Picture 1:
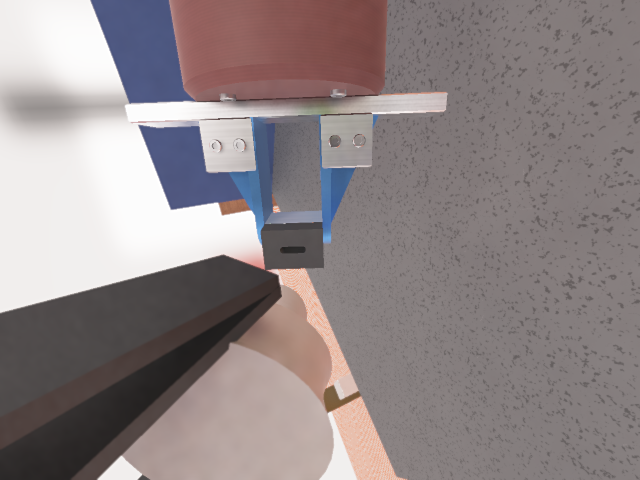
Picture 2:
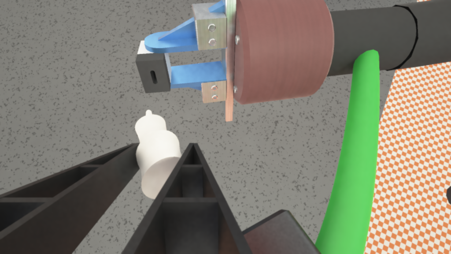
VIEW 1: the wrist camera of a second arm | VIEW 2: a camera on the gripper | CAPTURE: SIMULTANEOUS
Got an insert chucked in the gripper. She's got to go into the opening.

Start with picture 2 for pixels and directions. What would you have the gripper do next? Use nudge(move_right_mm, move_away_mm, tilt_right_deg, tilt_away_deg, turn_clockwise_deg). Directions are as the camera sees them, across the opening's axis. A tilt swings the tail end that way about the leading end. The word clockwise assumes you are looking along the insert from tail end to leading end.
nudge(0.0, 0.0, -15, 7, -18)
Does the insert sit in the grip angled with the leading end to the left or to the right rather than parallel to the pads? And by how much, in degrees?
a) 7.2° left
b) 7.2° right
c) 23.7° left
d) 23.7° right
c
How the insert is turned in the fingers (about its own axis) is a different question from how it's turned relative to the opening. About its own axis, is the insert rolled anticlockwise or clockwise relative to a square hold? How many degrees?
17.5° clockwise
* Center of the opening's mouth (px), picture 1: (293, 250)
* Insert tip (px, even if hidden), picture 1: (281, 304)
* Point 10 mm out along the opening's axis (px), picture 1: (290, 262)
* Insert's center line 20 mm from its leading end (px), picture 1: (260, 342)
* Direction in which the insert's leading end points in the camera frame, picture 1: [0.03, -0.08, 1.00]
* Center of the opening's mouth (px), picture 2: (153, 77)
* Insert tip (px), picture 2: (147, 116)
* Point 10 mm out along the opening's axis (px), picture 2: (152, 87)
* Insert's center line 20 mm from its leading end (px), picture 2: (156, 145)
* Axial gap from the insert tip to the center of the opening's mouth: 33.4 mm
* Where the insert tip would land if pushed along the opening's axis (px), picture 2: (153, 77)
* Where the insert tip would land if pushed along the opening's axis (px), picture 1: (293, 250)
